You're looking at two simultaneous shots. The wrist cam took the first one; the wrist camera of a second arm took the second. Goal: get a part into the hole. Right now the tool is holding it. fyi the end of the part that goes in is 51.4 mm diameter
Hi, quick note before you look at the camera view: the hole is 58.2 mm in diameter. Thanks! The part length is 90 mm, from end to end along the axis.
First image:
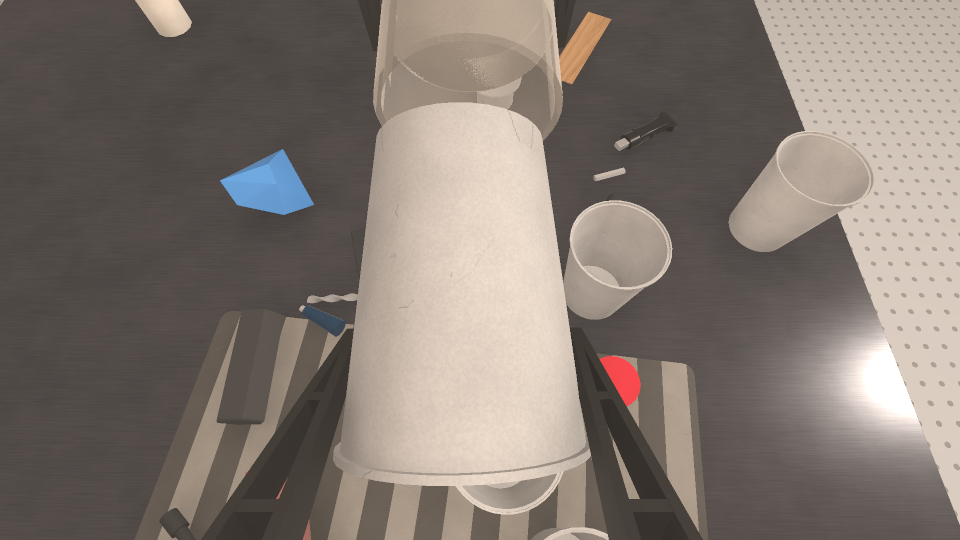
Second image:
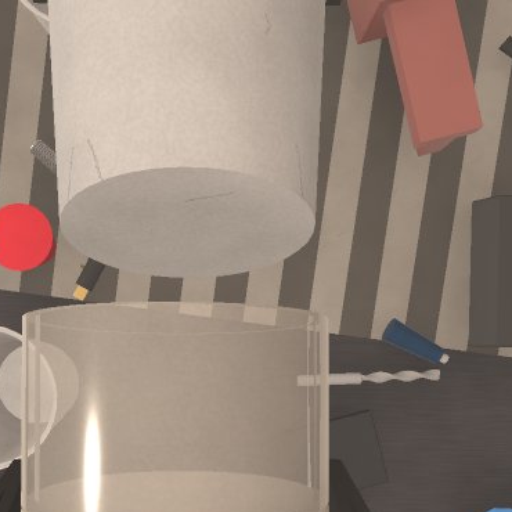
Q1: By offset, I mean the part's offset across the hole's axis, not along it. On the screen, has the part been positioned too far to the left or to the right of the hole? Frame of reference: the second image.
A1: It has been positioned too far to the right.

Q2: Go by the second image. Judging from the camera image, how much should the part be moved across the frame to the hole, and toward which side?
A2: 2 mm toward the left

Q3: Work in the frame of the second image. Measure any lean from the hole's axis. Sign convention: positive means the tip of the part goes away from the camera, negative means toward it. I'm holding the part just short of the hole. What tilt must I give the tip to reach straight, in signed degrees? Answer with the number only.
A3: 10

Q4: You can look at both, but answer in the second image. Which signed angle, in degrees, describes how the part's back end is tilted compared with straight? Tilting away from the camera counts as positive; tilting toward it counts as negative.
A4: +10°

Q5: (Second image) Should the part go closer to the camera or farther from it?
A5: Farther

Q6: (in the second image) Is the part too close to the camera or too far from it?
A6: Too close

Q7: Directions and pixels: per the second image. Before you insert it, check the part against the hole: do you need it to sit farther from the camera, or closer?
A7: Farther
